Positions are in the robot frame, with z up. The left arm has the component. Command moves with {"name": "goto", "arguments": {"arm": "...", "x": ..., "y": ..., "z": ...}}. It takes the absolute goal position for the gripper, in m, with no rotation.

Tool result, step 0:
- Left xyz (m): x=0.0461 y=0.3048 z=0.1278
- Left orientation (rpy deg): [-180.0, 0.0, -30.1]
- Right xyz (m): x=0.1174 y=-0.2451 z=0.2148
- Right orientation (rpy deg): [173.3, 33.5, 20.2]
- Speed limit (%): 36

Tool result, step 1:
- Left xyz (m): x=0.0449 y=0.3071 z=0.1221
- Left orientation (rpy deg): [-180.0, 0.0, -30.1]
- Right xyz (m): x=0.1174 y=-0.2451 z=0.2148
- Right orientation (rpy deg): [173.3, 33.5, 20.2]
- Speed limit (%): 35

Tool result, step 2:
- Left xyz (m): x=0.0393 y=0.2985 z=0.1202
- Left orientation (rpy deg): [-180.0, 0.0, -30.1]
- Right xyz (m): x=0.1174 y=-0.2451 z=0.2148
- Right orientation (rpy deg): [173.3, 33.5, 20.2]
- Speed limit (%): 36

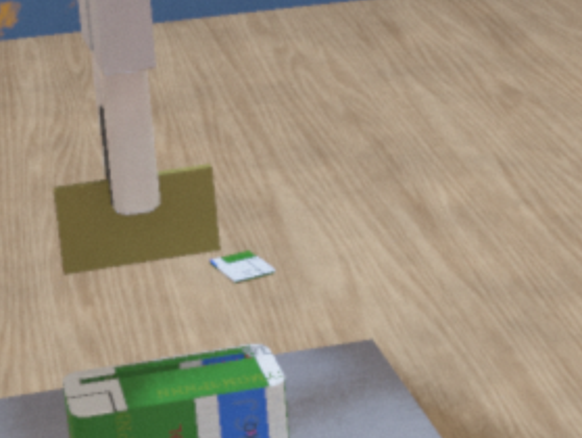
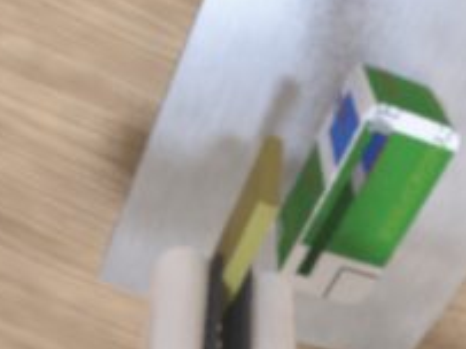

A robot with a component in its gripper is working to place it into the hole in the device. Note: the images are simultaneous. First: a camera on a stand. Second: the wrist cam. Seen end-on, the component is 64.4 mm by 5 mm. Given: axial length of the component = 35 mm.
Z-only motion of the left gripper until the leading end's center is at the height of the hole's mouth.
{"name": "goto", "arguments": {"arm": "left", "x": 0.0393, "y": 0.2985, "z": 0.0918}}
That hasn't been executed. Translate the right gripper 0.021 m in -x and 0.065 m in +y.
{"name": "goto", "arguments": {"arm": "right", "x": 0.0964, "y": -0.1801, "z": 0.2148}}
